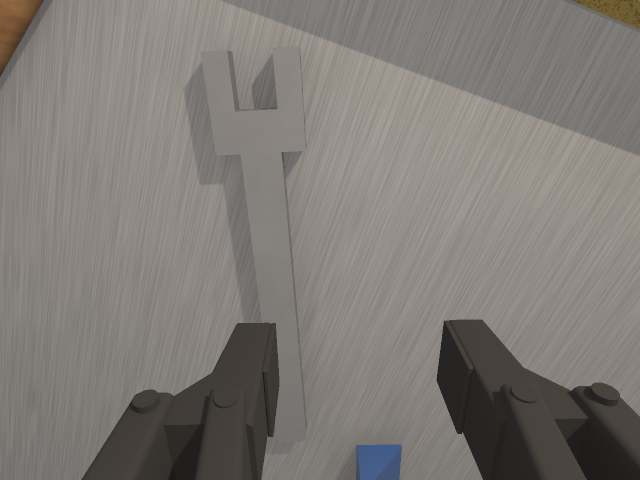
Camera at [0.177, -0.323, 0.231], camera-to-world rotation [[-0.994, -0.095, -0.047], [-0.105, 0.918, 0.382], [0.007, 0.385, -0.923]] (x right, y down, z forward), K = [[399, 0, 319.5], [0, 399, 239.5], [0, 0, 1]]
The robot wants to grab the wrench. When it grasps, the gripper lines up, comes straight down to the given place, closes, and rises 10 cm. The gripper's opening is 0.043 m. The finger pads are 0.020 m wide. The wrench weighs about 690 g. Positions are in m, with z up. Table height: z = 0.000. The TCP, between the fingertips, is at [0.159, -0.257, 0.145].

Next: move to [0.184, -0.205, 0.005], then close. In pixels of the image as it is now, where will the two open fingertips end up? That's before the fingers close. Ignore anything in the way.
[252, 273] and [319, 272]

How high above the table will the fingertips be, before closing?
0.005 m

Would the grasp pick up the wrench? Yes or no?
Yes
